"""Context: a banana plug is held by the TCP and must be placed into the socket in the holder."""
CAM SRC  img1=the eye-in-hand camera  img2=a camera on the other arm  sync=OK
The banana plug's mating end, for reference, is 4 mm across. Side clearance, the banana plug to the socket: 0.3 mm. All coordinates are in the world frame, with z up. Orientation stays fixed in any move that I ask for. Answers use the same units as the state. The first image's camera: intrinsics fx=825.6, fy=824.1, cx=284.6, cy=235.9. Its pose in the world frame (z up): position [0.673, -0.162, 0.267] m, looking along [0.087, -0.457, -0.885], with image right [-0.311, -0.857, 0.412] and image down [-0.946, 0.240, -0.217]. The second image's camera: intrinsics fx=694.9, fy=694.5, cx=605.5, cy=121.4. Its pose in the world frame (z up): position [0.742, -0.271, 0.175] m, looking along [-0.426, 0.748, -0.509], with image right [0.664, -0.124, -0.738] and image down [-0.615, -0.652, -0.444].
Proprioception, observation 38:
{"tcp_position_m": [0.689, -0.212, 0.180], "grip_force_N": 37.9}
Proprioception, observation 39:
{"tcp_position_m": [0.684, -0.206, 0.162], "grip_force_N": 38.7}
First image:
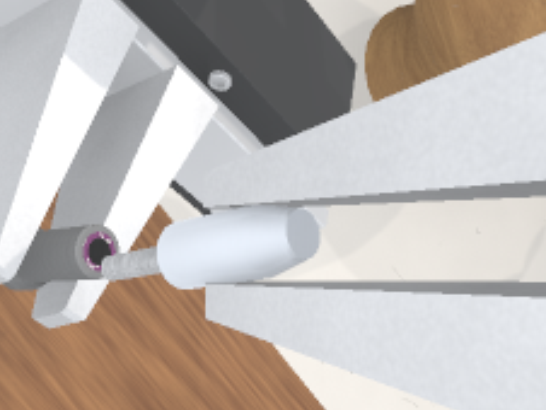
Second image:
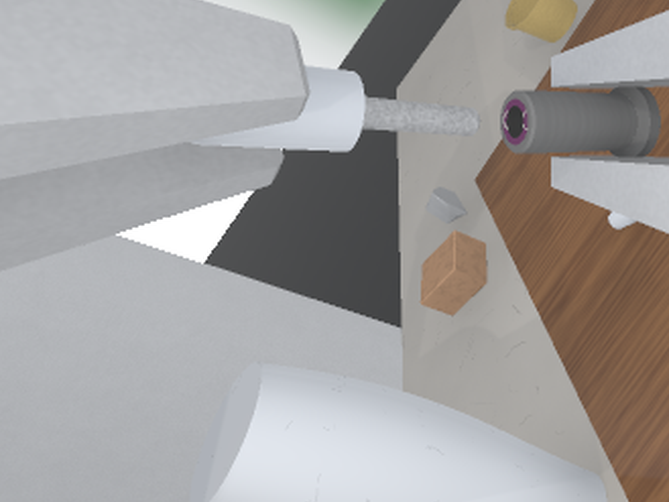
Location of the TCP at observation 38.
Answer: [0.689, -0.212, 0.180]
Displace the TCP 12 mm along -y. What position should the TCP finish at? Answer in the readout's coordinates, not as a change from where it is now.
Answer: [0.684, -0.218, 0.162]
